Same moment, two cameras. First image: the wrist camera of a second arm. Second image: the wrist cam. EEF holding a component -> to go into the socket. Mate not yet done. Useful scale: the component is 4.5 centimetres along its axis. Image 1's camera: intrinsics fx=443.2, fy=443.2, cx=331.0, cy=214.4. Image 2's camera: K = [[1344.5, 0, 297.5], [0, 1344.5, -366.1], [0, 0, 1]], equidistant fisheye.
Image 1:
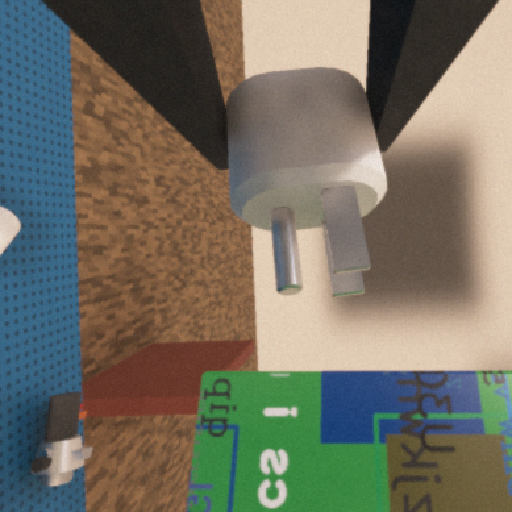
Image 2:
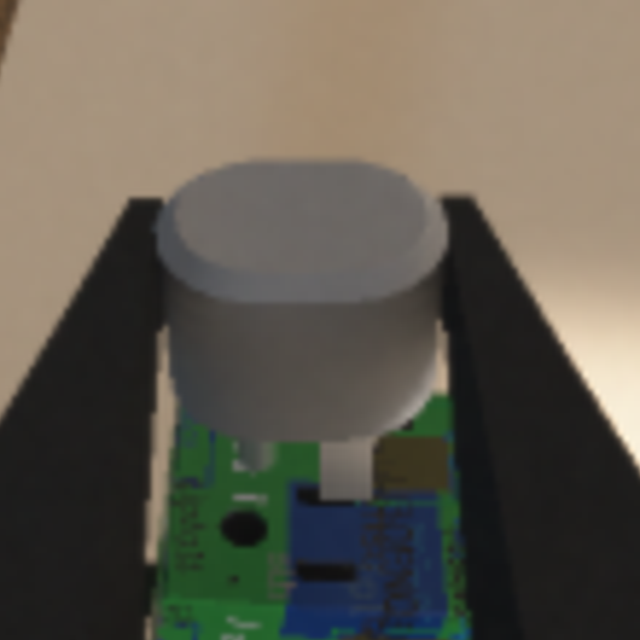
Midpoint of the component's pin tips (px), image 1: [322, 287]
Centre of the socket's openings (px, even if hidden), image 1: [322, 380]
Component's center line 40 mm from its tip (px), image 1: [298, 117]
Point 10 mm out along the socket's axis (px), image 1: [322, 318]
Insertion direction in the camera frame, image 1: [0.00, 0.90, -0.44]
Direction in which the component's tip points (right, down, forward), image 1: [0.14, 0.87, -0.47]
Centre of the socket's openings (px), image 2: [287, 530]
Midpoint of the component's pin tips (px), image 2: [303, 459]
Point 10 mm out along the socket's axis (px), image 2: [297, 493]
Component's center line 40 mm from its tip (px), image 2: [301, 248]
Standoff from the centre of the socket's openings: 16 mm
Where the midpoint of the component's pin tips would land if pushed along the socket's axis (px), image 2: [287, 520]
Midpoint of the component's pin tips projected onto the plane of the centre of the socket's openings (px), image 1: [321, 381]
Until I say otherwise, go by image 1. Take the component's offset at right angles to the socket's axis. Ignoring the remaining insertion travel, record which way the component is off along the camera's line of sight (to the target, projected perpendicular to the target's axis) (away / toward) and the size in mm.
Away, 2 mm
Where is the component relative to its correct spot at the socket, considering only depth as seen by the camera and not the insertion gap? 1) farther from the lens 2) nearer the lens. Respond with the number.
1
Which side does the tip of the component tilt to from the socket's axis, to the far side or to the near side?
Near side
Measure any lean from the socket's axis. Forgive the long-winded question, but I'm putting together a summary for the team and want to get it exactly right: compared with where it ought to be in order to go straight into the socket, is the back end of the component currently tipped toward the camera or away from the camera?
Away
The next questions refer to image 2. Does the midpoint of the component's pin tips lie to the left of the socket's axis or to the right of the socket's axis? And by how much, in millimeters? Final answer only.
0 mm
